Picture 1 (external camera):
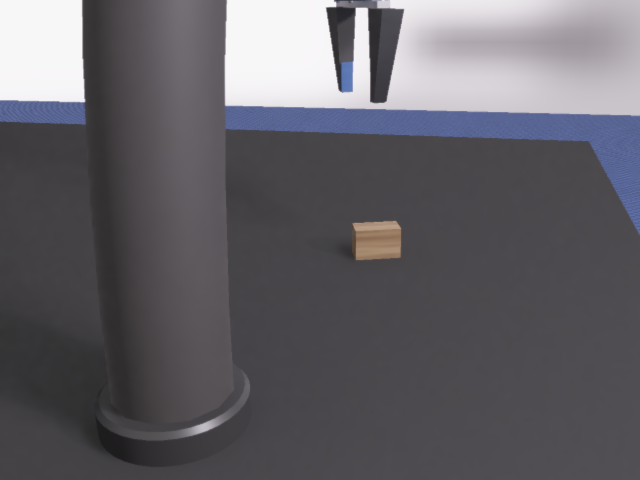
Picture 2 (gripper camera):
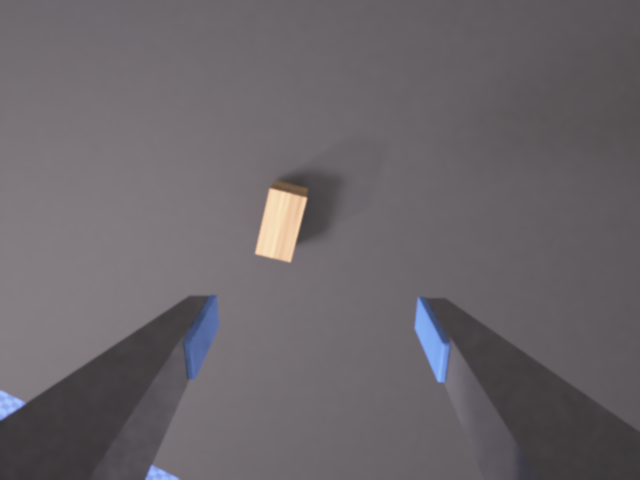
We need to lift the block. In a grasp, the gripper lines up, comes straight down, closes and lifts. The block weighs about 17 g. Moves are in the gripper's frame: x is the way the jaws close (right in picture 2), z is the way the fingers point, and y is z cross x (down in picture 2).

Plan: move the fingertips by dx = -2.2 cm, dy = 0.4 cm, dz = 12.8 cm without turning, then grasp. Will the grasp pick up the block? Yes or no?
Yes

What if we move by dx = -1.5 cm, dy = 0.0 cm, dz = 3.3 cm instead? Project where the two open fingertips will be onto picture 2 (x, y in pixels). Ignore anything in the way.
(199, 271) and (359, 272)
